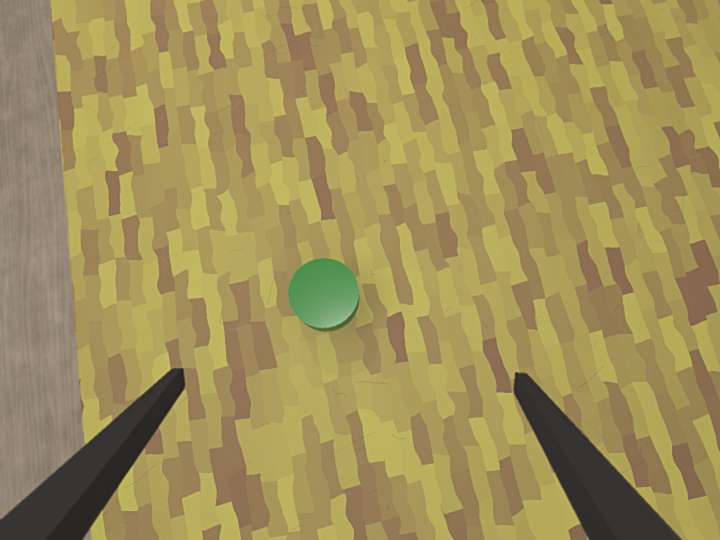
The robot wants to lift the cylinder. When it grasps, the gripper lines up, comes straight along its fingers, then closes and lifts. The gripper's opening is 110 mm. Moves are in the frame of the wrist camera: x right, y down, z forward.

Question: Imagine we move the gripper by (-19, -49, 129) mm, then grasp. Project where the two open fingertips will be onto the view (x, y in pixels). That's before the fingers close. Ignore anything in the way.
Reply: (229, 248) and (412, 249)

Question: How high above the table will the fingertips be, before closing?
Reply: 28 mm

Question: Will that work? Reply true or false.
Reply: false
